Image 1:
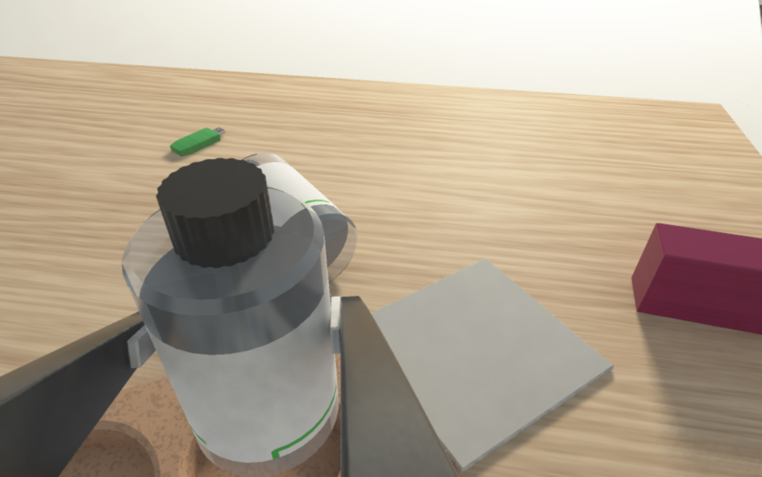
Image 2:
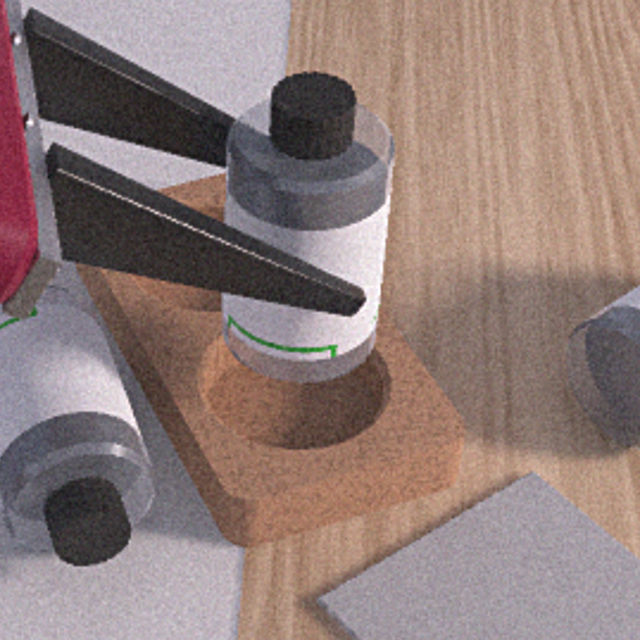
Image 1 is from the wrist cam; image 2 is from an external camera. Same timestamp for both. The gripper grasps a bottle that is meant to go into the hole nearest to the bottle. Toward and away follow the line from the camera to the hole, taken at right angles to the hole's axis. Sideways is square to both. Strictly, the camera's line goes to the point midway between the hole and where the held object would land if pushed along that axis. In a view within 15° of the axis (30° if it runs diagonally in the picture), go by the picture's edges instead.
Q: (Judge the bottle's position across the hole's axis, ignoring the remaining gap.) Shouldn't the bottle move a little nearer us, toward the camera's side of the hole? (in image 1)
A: No
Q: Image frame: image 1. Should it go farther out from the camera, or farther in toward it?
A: Farther out from the camera, 1 mm.
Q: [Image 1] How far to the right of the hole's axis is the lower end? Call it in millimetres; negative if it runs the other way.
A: 3
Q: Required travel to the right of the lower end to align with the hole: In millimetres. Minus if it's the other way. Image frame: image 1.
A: -3
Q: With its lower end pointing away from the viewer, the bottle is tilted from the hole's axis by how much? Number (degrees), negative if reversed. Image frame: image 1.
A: 0
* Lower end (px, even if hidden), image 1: (268, 410)
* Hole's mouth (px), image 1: (266, 444)
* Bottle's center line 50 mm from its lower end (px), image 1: (238, 289)
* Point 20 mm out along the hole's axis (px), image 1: (256, 410)
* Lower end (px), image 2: (298, 334)
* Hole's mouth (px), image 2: (293, 379)
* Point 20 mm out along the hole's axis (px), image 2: (297, 326)
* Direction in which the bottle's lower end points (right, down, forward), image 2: [0.03, 0.76, 0.65]
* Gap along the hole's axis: 20 mm
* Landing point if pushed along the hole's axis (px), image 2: (294, 388)
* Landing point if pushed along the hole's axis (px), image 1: (277, 445)
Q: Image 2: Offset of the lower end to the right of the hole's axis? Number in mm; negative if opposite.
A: 0
